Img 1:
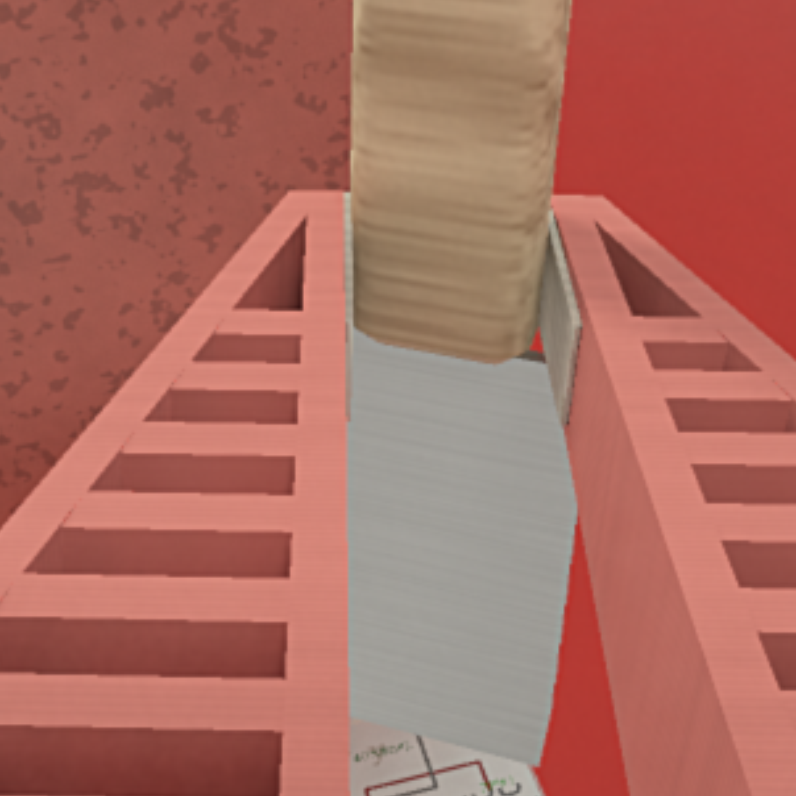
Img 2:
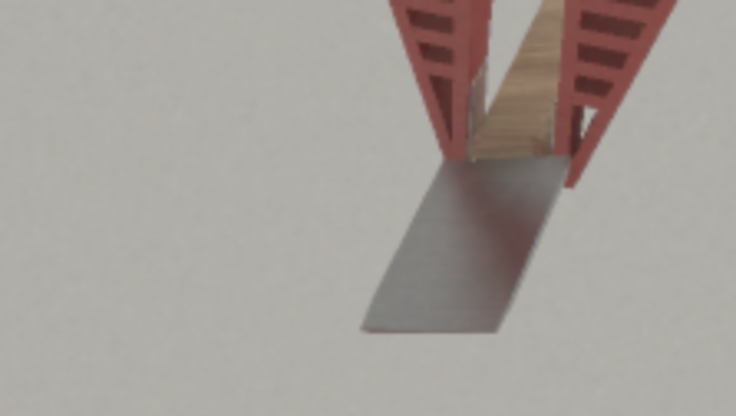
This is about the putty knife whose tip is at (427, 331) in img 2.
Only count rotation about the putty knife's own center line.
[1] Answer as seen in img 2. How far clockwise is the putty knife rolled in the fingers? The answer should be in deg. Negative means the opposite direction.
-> -17

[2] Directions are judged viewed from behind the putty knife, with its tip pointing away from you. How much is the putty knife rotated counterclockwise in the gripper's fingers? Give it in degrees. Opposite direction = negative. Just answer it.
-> -17
